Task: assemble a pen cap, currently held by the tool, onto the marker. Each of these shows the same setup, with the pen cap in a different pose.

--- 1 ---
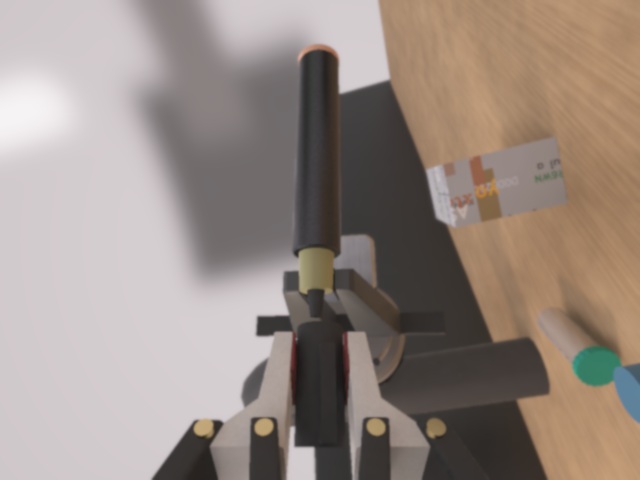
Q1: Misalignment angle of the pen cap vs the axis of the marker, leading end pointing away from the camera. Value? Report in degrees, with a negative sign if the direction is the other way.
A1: 7

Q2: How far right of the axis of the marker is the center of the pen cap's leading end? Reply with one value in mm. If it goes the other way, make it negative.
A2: 1.6

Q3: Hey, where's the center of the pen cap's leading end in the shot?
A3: (320, 327)

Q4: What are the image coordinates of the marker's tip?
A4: (315, 316)

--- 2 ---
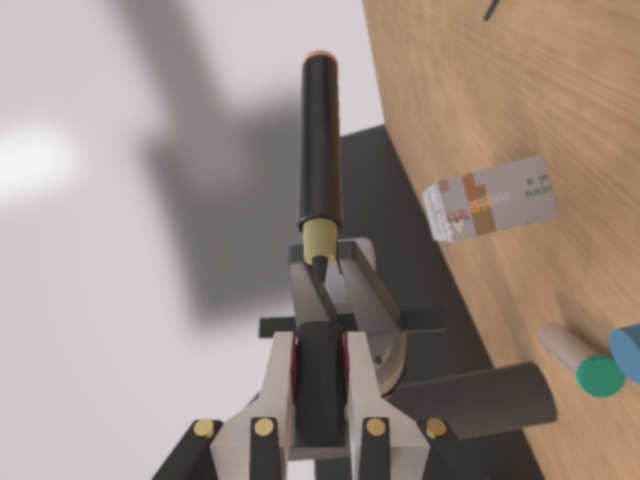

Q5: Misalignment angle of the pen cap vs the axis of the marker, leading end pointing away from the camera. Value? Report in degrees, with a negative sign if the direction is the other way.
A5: 0

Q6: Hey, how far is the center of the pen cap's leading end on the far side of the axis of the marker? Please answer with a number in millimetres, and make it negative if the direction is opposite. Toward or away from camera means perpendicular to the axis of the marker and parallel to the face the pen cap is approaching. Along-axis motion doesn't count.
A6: 0.0

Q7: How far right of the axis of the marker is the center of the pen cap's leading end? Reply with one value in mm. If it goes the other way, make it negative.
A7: 0.0

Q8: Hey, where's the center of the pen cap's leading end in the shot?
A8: (320, 327)

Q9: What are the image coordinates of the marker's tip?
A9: (320, 282)

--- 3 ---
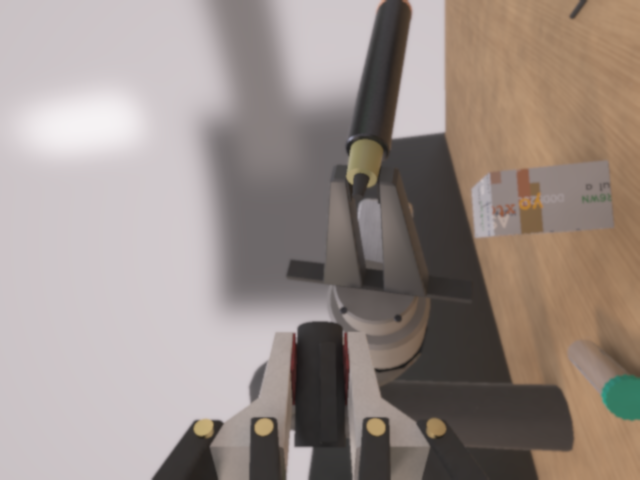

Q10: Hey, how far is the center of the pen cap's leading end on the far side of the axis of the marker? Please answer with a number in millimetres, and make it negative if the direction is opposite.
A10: 11.1

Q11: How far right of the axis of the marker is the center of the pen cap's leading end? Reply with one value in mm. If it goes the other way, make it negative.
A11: -4.0

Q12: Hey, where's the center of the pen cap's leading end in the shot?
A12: (320, 327)

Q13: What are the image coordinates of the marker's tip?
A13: (357, 197)

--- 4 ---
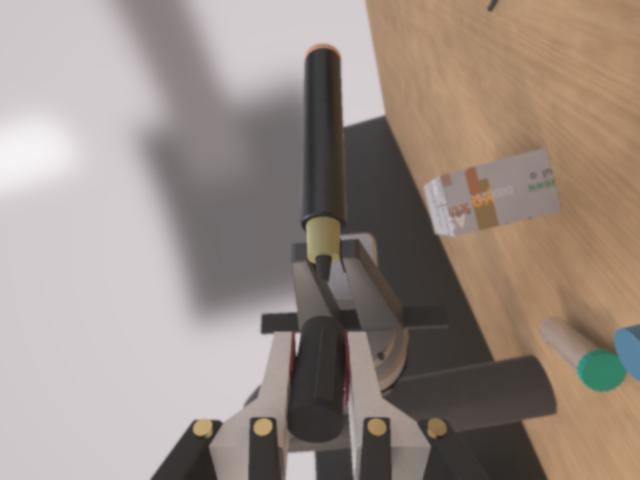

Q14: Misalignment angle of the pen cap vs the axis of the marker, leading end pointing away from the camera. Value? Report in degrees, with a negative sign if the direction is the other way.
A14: 35

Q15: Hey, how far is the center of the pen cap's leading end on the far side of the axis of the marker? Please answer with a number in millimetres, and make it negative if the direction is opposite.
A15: 5.4

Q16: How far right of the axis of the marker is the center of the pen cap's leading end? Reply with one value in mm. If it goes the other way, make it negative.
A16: -0.2

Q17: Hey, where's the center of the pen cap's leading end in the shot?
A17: (323, 332)

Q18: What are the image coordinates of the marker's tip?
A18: (323, 281)

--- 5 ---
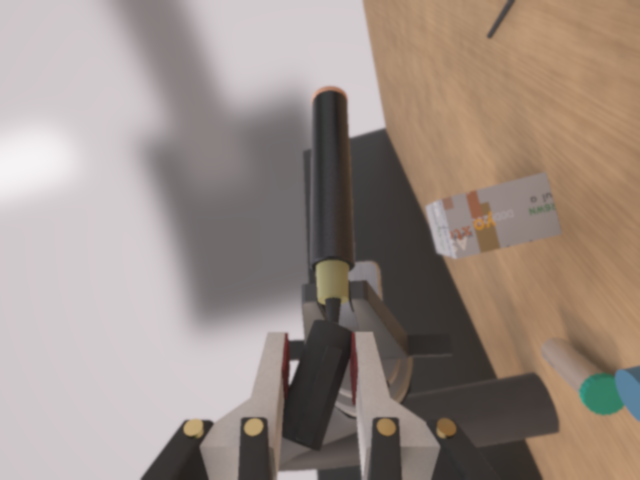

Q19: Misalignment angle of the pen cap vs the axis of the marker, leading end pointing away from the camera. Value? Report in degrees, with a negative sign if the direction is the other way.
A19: -3

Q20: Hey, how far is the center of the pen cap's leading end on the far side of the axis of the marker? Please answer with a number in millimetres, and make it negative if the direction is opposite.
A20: -11.3

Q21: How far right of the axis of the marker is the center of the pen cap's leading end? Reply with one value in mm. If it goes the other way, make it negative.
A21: 0.6

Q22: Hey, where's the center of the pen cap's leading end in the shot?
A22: (335, 328)

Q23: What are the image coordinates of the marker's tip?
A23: (333, 323)
